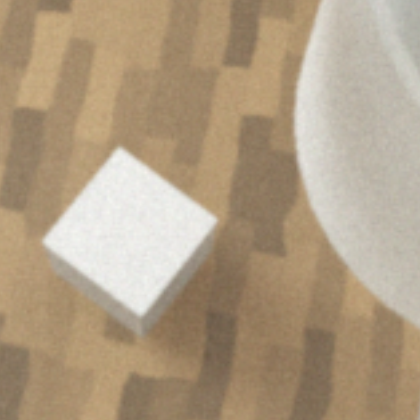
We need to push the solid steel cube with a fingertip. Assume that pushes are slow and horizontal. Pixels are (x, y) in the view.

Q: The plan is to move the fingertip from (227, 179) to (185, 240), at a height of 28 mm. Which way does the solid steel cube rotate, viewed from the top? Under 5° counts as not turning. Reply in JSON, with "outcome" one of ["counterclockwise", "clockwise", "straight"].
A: {"outcome": "clockwise"}

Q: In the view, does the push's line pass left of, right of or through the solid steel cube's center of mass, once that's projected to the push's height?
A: Right of it

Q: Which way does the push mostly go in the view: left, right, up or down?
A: down
